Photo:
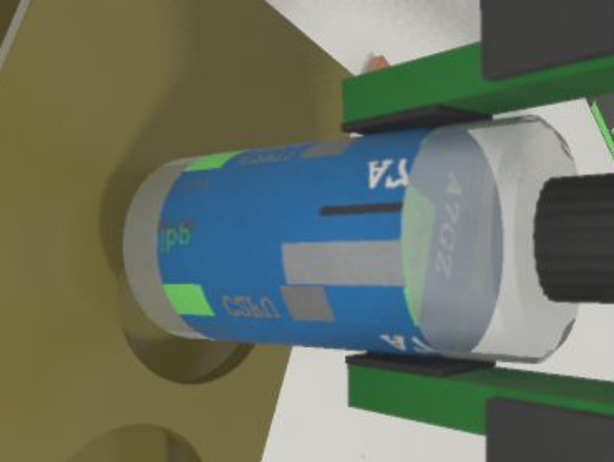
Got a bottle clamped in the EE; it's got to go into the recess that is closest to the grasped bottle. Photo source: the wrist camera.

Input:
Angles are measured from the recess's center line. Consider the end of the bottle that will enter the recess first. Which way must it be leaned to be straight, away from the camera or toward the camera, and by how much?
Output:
Away from the camera, 9°

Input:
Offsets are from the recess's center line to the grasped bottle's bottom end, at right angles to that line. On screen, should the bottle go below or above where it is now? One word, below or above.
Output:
below

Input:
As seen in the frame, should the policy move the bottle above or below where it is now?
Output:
Below

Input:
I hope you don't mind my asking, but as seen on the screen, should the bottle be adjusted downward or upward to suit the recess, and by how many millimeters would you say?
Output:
Downward, 9 mm

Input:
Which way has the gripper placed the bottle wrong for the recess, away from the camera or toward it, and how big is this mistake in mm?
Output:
Toward the camera, 7 mm.
